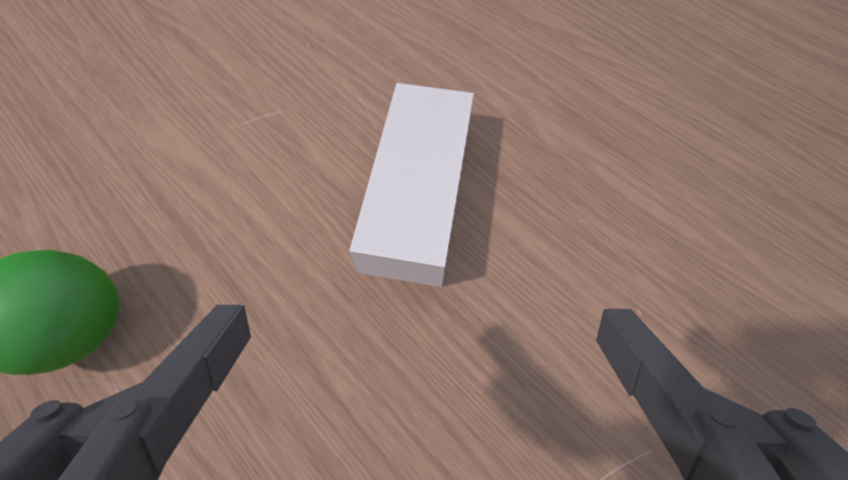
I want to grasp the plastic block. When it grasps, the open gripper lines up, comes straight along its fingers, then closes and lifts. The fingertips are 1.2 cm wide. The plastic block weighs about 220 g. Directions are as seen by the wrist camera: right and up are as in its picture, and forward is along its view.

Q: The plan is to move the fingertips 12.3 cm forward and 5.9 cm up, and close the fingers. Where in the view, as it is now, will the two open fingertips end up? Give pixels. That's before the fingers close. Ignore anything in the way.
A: (337, 183) and (509, 185)

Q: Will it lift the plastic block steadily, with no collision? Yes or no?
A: Yes

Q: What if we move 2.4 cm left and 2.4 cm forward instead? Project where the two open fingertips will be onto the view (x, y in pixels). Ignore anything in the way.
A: (211, 307) and (503, 310)

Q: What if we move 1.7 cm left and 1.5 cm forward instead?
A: (219, 311) and (530, 315)

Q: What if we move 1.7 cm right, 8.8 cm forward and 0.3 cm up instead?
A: (356, 280) and (557, 282)

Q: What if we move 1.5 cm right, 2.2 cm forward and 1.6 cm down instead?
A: (317, 352) and (613, 355)
